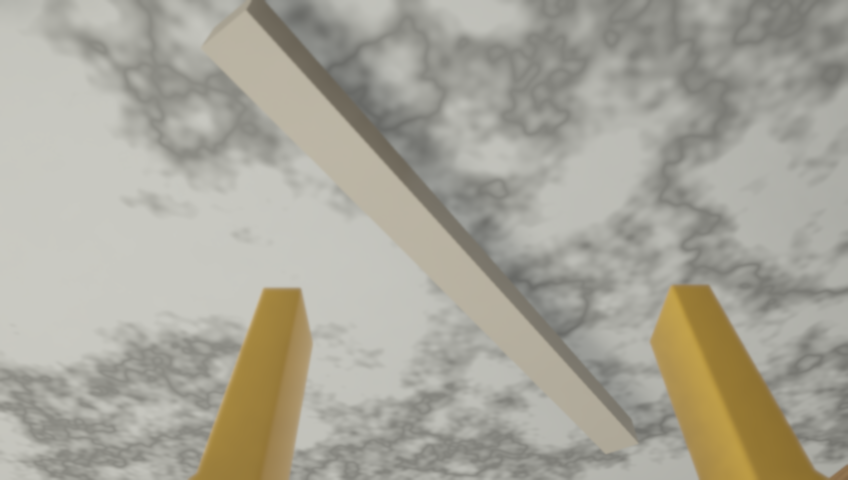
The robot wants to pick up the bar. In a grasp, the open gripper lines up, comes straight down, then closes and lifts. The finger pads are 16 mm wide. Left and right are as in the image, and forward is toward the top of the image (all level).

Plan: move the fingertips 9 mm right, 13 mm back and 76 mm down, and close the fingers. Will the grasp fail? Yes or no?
Yes

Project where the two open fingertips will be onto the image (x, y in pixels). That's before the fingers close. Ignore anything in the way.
(381, 152) and (604, 150)

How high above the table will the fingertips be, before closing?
6 mm

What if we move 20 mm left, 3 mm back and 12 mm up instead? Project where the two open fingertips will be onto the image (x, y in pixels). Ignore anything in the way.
(183, 381) and (560, 379)

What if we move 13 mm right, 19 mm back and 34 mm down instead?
(389, 263) and (651, 261)

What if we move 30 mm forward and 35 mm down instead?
(314, 85) and (646, 81)

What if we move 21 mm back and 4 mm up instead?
(317, 398) and (638, 396)

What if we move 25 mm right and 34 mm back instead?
(435, 416) and (729, 414)

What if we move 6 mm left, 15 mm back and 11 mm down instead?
(296, 326) and (598, 324)
